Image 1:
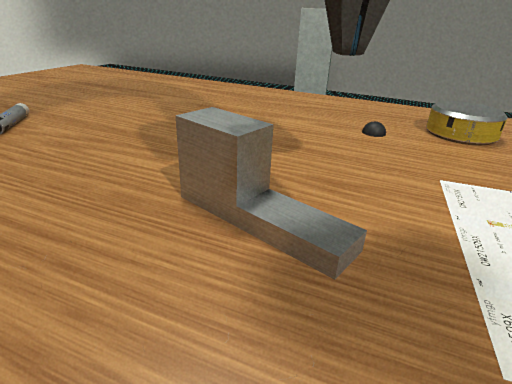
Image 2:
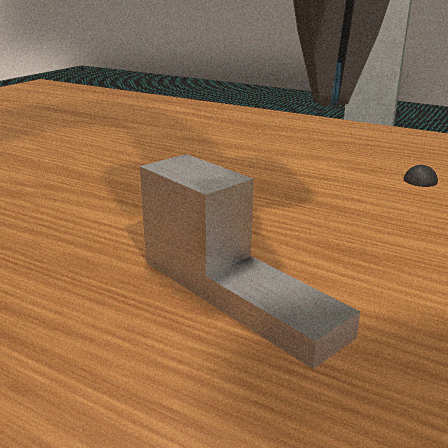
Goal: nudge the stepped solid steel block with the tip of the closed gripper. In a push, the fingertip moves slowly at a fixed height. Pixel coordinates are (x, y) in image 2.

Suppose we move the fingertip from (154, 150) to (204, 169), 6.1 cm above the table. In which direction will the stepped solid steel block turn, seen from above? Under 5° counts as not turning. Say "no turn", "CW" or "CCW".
CW
